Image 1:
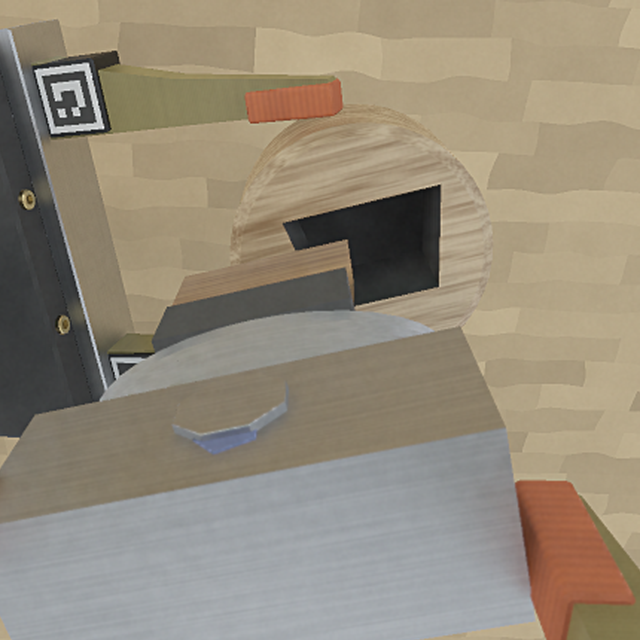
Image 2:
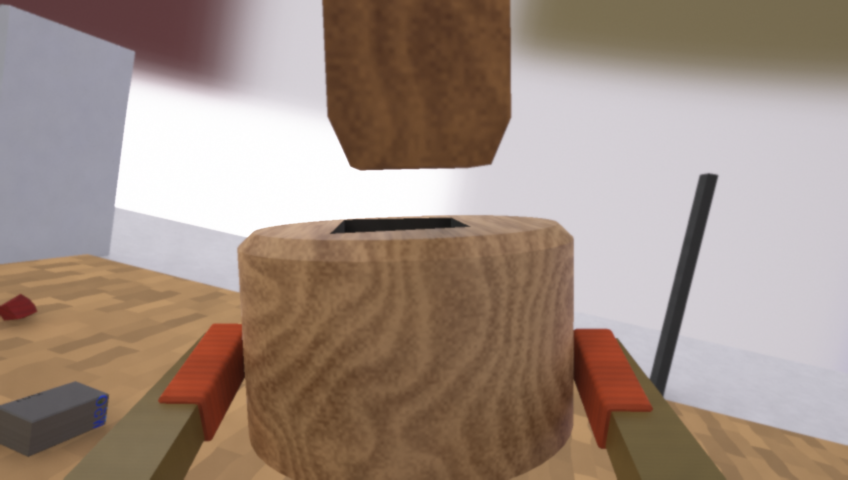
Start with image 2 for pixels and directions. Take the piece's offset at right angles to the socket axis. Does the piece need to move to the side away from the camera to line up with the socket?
Yes
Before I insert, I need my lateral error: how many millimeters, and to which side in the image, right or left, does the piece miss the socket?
3 mm, right
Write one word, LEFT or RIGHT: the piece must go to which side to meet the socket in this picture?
LEFT
